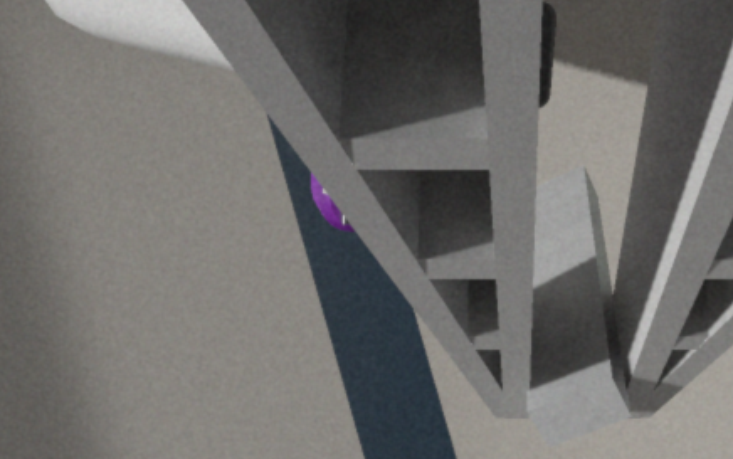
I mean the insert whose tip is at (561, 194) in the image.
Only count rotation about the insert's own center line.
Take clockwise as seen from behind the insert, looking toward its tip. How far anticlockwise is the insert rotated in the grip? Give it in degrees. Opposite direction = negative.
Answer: 26

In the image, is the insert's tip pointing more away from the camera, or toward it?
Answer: Away
